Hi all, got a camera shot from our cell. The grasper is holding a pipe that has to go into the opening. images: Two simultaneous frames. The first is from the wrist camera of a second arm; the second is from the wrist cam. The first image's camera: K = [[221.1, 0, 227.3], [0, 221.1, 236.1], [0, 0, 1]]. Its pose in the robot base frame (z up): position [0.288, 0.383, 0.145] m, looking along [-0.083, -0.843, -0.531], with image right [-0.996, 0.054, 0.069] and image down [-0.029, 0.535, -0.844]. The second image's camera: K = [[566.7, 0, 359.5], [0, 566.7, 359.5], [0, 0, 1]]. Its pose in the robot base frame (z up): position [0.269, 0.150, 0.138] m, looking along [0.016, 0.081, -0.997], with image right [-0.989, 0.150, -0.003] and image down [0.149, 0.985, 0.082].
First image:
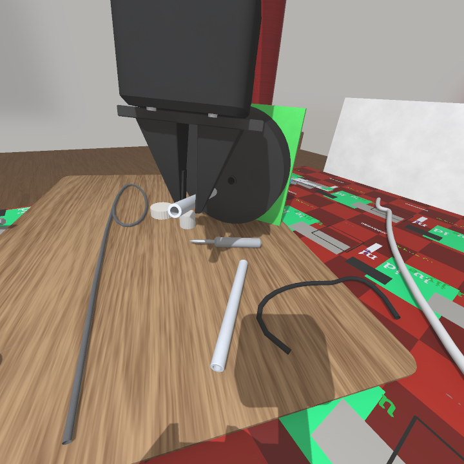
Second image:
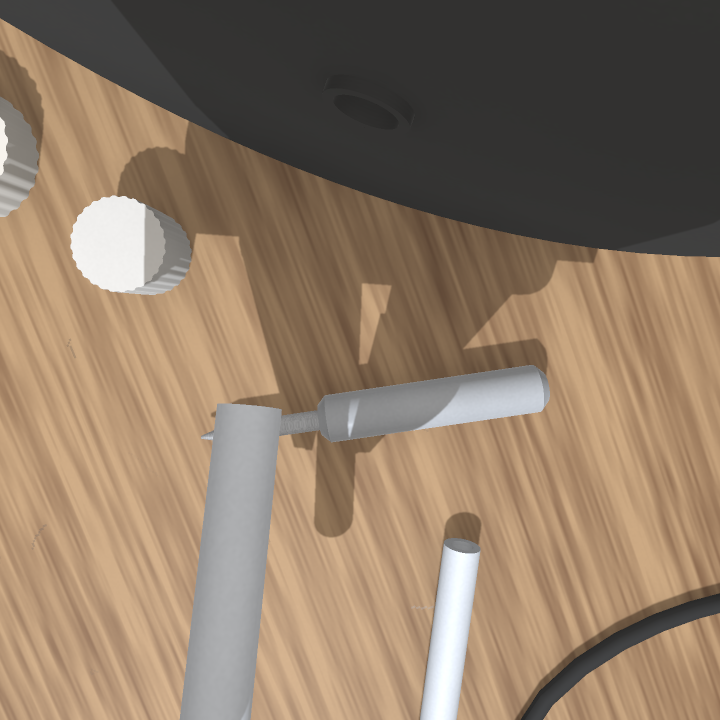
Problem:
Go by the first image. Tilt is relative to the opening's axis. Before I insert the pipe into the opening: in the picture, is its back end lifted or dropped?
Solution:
Lifted
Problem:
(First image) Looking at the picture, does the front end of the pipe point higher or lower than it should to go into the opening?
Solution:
lower
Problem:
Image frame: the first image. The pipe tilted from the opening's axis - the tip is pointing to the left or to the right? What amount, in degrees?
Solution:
Left, 15.7°
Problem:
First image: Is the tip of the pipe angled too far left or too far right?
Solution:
Too far left
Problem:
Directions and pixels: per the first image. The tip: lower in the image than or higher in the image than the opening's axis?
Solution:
Lower
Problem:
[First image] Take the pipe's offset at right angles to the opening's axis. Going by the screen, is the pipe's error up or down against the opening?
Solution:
The error is down on the screen.
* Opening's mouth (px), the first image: [231, 180]
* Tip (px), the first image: [212, 191]
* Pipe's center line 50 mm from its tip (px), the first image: [199, 198]
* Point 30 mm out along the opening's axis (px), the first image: [219, 188]
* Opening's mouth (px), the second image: [366, 112]
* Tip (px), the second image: [249, 407]
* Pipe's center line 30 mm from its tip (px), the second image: [224, 635]
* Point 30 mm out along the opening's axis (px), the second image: [291, 327]
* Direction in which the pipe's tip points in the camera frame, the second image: [0.08, -0.98, 0.16]
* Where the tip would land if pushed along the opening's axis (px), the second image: [352, 110]
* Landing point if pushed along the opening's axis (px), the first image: [229, 181]
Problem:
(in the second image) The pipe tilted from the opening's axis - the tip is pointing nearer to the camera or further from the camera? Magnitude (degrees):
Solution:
Further, 15.8°
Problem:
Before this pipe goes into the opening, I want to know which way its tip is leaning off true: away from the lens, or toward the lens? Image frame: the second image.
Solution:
Away from the lens
